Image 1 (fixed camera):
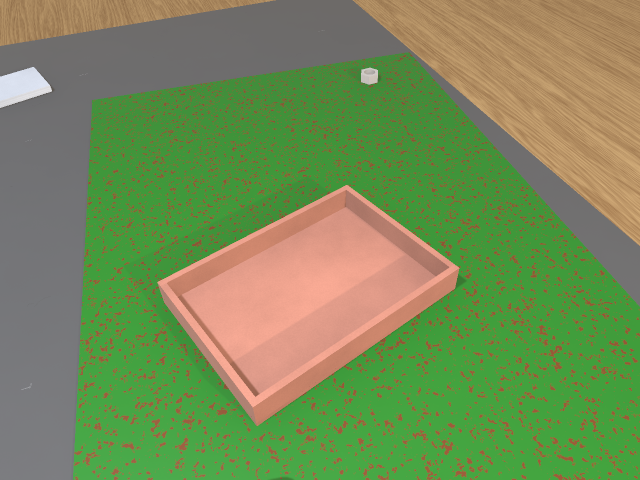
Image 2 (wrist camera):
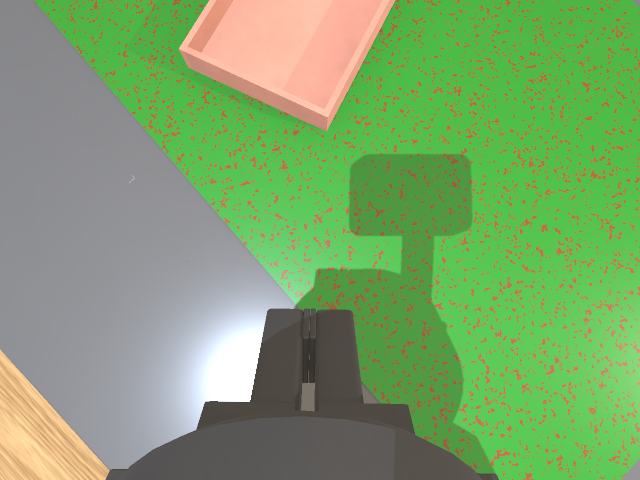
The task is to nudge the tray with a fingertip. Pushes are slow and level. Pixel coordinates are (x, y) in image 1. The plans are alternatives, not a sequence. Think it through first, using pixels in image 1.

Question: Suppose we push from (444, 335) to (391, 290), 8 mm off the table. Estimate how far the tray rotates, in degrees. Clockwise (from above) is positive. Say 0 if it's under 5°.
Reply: Center of mass: (309, 289)
Looking along the push, its line passes 37 mm right of the center of mass.
Pushing on the right turns it counterclockwise.
Answer: -17

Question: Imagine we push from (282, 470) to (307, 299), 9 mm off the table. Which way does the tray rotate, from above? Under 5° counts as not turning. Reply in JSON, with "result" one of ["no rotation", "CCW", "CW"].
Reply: Center of mass: (309, 289)
The line of the push goes through the center of mass.
The fingertip meets that side 43° from head-on, so it slides along it, and the force ends up left of the center of mass.
That turns it clockwise.
Answer: {"result": "CW"}
